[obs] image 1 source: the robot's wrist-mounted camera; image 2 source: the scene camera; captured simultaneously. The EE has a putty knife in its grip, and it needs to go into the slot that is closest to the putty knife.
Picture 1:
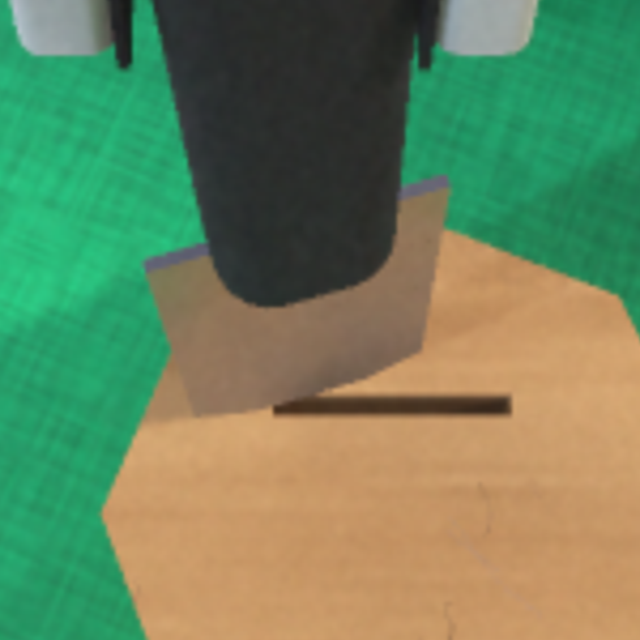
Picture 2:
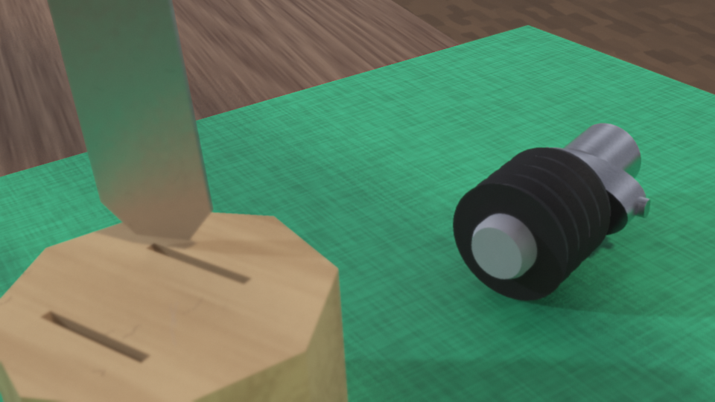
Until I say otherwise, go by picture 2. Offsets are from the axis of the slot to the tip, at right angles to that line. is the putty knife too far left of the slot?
yes

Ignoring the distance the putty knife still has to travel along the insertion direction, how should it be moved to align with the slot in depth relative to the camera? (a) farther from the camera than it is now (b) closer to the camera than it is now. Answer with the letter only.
b

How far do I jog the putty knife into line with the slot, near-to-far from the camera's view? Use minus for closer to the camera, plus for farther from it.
-8.0 mm

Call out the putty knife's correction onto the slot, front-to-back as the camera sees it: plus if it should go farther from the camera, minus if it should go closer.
-8.0 mm

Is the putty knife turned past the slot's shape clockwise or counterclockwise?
counterclockwise

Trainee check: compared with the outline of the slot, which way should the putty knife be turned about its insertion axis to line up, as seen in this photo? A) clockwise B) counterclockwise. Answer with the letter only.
A

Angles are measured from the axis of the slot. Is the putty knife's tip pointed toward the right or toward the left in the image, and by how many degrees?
Toward the right, 3°

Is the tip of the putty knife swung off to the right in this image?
Yes.
